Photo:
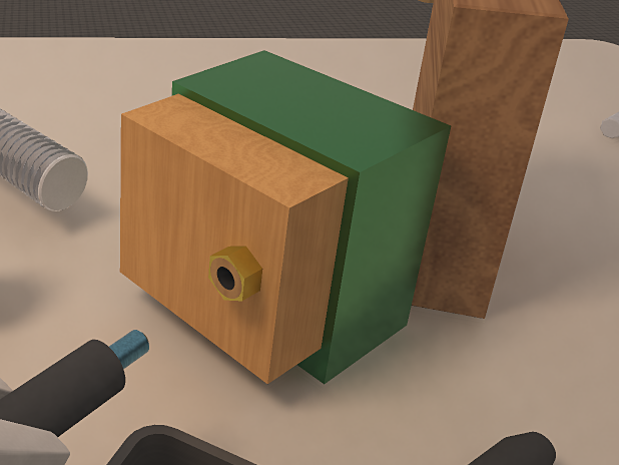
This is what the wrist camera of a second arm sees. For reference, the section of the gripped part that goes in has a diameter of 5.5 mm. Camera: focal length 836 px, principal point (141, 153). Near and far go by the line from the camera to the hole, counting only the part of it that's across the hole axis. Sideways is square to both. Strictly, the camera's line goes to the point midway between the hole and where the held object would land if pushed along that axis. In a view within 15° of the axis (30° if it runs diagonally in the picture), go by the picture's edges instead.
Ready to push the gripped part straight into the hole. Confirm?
Not yet. Swing the gripped part's tail end 5° up in the image and 5° away from the camera, pivoting on its leading end. Move the gripped part 0.0028 m up in the image. Then push it straight in.
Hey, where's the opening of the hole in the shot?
(225, 278)
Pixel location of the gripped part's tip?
(142, 339)
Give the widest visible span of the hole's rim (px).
25
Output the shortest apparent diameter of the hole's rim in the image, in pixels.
15
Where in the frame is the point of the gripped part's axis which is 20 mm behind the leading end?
(71, 388)
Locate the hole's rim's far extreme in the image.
(219, 281)
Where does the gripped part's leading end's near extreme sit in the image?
(146, 337)
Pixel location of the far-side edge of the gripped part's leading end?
(137, 342)
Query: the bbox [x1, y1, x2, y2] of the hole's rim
[217, 266, 234, 289]
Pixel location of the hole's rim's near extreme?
(232, 274)
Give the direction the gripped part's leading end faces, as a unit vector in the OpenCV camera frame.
[0.69, -0.33, 0.65]
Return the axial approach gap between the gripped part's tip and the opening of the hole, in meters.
0.0264
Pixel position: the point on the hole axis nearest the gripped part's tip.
(136, 326)
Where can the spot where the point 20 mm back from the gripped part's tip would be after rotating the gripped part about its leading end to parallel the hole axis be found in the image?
(64, 383)
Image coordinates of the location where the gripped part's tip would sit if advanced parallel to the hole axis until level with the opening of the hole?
(231, 289)
